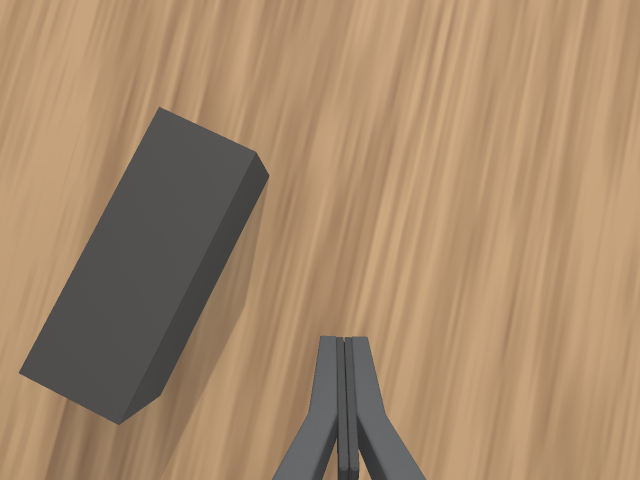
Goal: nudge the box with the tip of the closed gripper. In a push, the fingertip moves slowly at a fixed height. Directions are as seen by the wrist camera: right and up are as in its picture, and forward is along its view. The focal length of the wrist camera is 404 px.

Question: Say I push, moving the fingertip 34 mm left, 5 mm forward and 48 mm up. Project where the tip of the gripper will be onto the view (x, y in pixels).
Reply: (219, 173)

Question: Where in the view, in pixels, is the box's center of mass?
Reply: (159, 262)

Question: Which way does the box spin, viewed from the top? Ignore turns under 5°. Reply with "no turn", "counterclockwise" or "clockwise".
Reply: counterclockwise

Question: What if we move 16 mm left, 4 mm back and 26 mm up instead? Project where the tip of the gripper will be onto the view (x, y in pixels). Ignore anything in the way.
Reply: (280, 250)

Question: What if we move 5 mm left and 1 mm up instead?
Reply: (323, 345)
